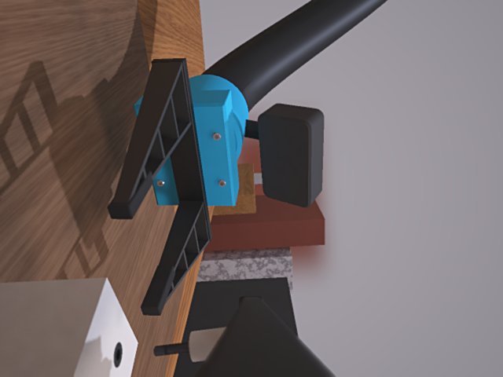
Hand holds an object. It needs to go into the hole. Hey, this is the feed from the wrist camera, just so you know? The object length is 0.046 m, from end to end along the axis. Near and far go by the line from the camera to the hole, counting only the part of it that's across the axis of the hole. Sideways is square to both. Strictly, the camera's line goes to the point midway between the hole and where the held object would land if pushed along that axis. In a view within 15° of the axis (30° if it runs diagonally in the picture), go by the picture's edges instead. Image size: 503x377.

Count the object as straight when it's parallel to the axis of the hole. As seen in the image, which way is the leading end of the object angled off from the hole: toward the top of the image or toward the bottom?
bottom
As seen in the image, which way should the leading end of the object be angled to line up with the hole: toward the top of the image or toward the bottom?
top
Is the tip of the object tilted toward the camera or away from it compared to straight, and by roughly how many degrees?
Away from the camera, 5°
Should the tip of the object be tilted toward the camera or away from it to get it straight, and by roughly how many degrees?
Toward the camera, 5°
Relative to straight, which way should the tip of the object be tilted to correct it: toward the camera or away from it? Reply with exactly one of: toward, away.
toward
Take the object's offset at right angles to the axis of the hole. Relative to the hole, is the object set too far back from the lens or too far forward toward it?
Too far forward toward the lens, 3 mm.
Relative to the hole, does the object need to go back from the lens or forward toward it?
Back from the lens, 3 mm.
